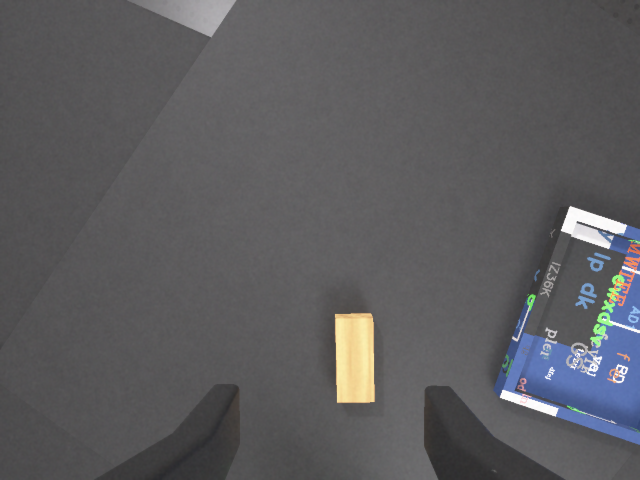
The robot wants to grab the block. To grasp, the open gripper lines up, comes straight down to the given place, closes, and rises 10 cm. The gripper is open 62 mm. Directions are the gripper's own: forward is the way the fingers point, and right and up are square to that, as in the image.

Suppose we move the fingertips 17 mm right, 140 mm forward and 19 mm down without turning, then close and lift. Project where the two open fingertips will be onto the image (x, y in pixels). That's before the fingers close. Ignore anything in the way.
[311, 342] and [398, 342]

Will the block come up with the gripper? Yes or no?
Yes
